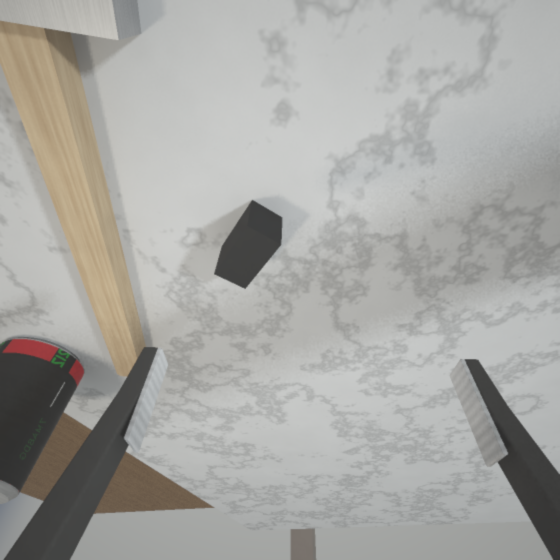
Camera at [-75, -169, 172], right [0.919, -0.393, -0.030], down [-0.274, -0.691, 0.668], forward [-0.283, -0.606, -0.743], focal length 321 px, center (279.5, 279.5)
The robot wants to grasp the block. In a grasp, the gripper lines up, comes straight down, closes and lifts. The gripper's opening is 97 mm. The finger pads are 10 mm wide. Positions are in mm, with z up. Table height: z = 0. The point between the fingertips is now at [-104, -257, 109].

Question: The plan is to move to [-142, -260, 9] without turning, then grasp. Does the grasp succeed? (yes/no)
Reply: yes
